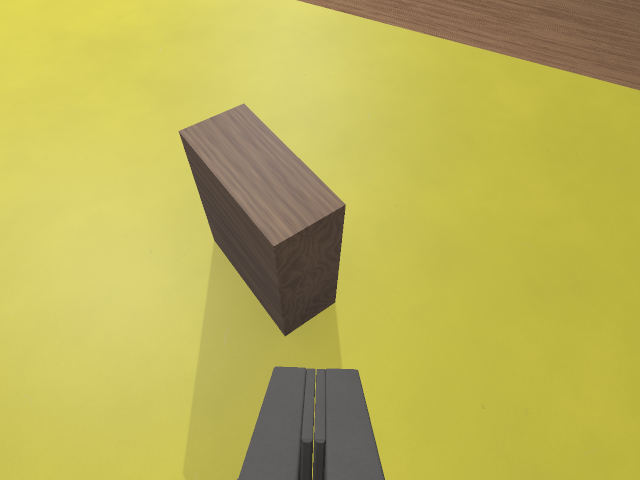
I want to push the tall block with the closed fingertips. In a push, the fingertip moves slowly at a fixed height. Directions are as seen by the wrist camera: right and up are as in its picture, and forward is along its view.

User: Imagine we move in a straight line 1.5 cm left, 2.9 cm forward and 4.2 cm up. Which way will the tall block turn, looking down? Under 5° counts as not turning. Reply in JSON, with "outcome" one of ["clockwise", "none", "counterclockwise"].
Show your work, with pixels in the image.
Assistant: The push goes from (315, 397) to (273, 244).
In the image, it goes mostly up.
The center of mass is at (265, 226). Projected to the push's height, it's at (261, 197).
The push's line passes through the center of mass.
Pushing up, through the center of mass, slides it with almost no turn.
Answer: {"outcome": "none"}
